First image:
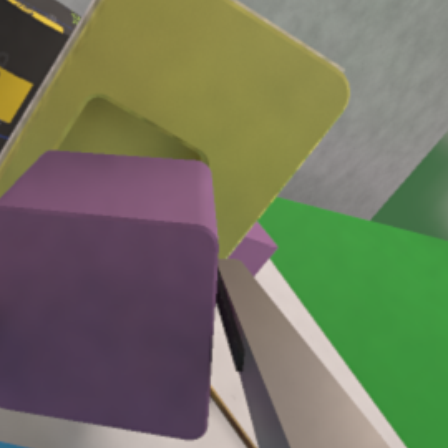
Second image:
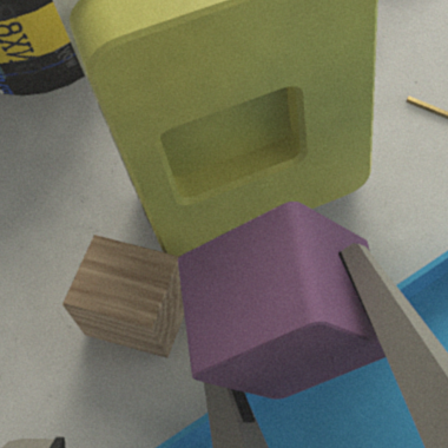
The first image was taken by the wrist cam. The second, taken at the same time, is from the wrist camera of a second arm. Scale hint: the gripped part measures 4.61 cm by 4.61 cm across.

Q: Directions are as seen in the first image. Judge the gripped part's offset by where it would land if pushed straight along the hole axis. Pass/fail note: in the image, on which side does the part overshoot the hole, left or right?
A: Right

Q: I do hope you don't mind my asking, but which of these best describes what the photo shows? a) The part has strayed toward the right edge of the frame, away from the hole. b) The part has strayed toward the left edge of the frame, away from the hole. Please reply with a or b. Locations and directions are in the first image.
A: a

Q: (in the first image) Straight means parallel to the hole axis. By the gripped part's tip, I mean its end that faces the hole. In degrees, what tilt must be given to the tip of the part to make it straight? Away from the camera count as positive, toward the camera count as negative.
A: -6.8°

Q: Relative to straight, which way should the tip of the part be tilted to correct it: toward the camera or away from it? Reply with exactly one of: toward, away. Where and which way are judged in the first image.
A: toward

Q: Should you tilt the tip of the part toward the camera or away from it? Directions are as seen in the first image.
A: toward

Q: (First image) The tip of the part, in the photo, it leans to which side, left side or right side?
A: right

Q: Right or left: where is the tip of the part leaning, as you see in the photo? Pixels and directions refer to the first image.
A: right

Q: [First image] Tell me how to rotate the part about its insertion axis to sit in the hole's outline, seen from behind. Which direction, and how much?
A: Clockwise, 31.0 degrees

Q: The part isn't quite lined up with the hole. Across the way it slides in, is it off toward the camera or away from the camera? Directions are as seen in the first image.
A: toward

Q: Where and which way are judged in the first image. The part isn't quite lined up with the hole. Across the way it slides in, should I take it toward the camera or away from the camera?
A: away
